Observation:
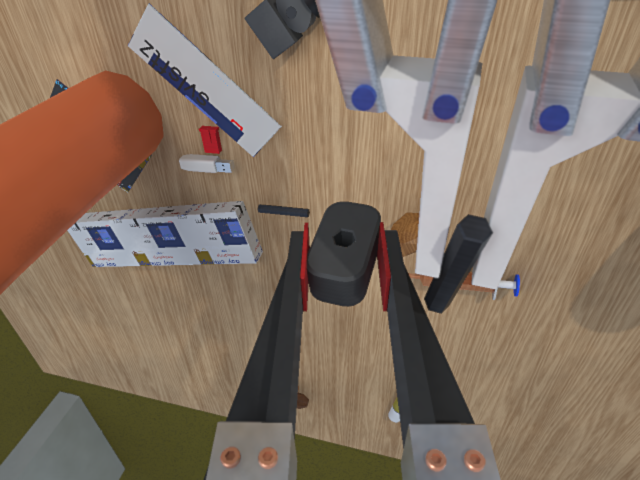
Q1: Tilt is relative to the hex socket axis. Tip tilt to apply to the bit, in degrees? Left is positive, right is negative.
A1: -4°
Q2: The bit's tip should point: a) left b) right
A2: b
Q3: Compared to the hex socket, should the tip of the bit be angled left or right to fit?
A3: Right.
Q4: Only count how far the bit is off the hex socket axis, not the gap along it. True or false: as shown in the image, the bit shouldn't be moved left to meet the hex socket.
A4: False
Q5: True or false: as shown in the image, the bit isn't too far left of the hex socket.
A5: True
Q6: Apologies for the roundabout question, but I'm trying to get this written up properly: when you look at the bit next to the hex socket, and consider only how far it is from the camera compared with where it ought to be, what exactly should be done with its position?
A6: Move it farther from the camera
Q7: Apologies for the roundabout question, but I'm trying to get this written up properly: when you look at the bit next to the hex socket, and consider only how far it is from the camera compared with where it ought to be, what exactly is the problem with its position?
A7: It's too close to the camera
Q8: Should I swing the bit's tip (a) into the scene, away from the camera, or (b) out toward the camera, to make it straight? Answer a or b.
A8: b
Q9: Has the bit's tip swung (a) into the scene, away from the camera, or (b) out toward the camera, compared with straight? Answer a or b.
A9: a
